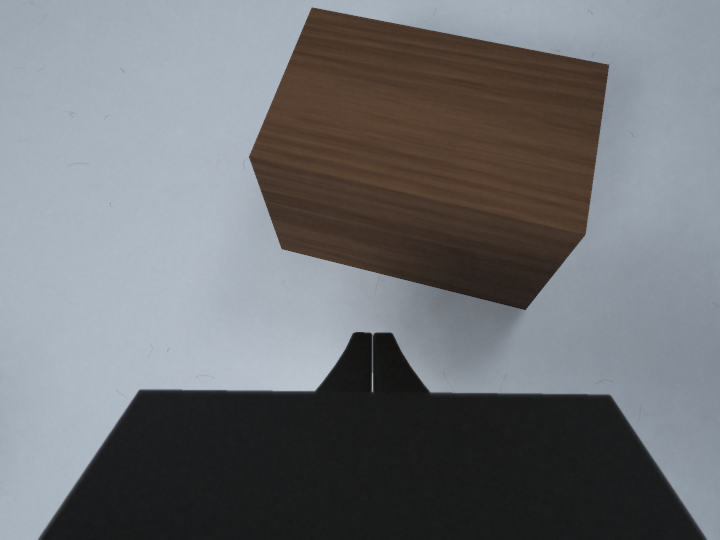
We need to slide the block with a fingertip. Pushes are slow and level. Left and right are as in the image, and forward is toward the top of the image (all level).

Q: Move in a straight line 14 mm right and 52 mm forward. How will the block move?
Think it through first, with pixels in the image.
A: The push goes from [372, 344] to [416, 181].
In the image, it goes mostly up.
The center of mass is at [425, 168]. Projected to the push's height, it's at [430, 137].
The push's line passes through the center of mass.
Pushing up, through the center of mass, slides it with almost no turn.
Answer: It slides along with almost no turn.

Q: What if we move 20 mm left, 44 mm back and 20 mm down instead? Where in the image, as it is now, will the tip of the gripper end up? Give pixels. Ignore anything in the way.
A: [302, 517]

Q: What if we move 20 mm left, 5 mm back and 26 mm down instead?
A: [310, 381]

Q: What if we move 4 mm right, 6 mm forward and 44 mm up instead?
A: [393, 261]

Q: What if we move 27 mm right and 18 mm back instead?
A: [475, 411]
